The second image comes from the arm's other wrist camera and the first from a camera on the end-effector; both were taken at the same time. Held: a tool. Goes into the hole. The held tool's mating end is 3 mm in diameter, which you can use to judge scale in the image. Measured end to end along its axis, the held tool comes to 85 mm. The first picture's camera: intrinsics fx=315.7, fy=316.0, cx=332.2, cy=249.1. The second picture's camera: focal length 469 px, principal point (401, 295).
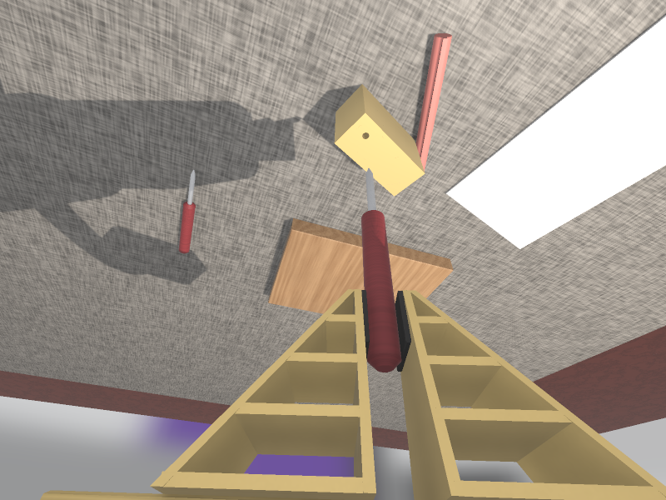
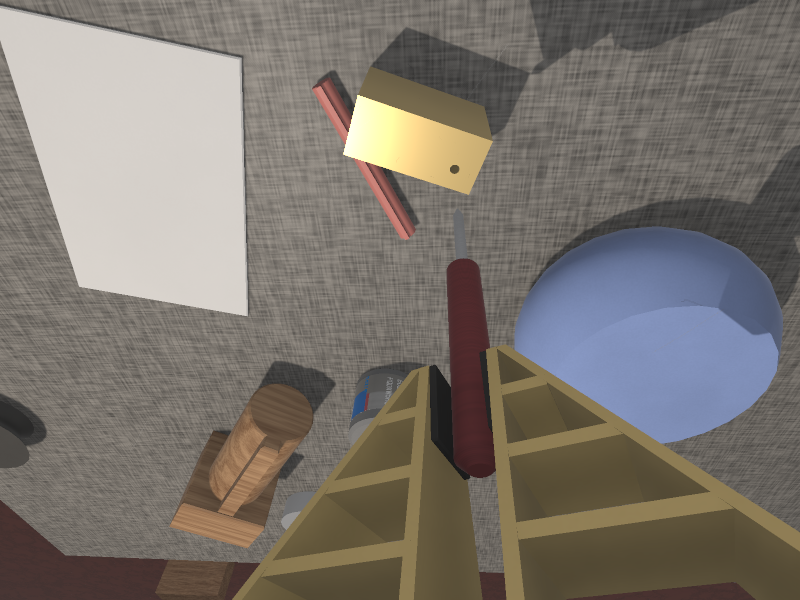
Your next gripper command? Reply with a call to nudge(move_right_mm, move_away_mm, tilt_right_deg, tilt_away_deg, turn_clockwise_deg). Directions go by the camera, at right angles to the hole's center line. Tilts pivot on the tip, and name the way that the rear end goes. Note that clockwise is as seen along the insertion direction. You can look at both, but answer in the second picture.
nudge(0.0, 0.1, 0, 0, 0)
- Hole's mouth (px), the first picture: (365, 135)
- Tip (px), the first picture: (368, 168)
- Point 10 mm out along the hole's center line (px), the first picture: (366, 146)
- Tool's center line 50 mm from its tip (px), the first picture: (376, 257)
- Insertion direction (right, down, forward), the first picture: [0.03, -0.73, 0.69]
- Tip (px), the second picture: (457, 208)
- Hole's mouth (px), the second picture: (454, 169)
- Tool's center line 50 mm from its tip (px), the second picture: (467, 321)
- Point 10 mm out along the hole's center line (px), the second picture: (455, 182)
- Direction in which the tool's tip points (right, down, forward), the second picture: [0.05, -0.63, 0.78]
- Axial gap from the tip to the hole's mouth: 28.1 mm
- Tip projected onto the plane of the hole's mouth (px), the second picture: (454, 169)
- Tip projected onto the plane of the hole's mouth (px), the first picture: (365, 136)
